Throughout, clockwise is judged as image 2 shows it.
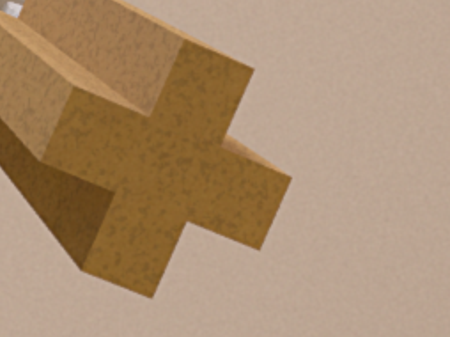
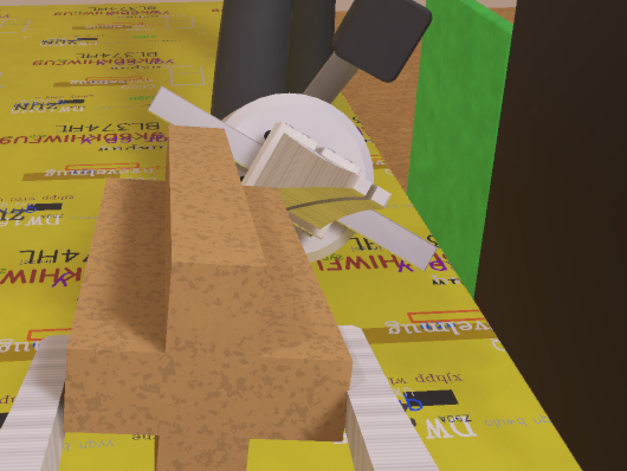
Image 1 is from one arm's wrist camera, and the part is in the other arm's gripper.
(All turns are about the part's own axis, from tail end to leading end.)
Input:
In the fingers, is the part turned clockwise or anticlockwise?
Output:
clockwise
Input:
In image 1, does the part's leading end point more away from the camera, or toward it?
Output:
toward
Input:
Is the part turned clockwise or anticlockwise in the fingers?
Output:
clockwise
